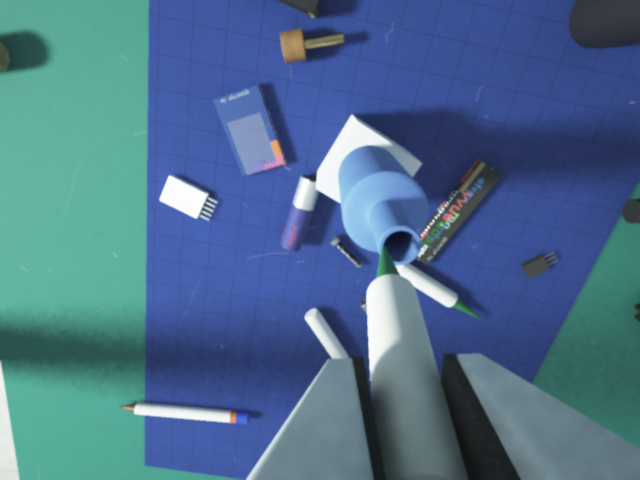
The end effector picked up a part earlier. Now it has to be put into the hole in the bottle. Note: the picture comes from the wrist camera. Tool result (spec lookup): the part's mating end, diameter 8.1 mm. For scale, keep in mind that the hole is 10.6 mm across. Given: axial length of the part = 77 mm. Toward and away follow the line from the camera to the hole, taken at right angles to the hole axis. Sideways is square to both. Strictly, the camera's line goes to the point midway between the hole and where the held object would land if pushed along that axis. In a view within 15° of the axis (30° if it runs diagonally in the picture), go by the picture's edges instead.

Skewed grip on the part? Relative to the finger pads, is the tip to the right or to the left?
right
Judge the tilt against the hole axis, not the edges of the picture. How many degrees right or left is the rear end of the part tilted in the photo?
4.1° left.
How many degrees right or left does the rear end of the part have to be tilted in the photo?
4.1° right.
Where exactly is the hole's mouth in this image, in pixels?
(400,246)
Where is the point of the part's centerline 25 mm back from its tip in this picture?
(390,290)
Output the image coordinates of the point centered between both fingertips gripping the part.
(400,384)
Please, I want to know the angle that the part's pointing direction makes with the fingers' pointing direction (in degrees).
6.3
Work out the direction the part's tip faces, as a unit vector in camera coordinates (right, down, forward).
[0.09, -0.39, 0.92]
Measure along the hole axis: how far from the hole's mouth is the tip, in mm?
1.2 mm
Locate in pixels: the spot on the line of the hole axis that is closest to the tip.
(400,248)
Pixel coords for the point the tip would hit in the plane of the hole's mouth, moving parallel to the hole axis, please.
(383,246)
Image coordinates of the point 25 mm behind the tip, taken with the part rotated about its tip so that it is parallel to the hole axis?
(398,290)
